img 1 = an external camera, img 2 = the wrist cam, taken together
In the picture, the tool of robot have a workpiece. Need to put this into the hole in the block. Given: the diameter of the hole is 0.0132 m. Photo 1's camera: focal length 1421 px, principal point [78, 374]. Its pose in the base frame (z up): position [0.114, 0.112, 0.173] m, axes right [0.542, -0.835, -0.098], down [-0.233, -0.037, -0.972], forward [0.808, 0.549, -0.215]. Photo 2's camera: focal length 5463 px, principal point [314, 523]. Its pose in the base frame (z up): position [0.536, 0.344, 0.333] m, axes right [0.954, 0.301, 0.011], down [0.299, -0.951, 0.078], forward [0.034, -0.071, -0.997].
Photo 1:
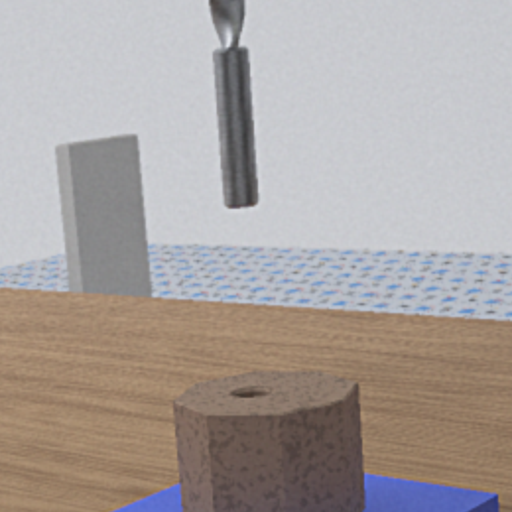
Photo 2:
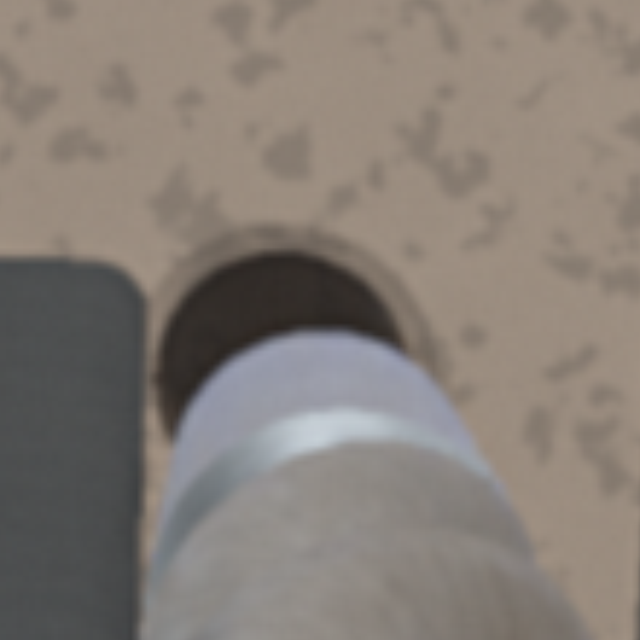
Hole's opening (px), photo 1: [252, 391]
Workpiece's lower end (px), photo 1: [241, 206]
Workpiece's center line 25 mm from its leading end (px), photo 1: [236, 131]
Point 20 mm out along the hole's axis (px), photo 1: [248, 335]
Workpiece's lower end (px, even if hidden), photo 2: [321, 482]
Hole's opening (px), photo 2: [281, 380]
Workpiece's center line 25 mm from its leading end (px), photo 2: [330, 535]
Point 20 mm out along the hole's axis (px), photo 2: [283, 402]
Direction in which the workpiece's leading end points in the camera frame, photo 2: [-0.01, -0.08, 1.00]
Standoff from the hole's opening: 63.9 mm
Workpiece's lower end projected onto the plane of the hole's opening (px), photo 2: [305, 393]
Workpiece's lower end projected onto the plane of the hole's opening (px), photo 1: [255, 390]

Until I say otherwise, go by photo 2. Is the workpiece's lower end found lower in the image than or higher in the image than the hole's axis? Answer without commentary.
Lower

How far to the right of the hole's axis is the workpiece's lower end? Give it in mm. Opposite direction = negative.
1.2
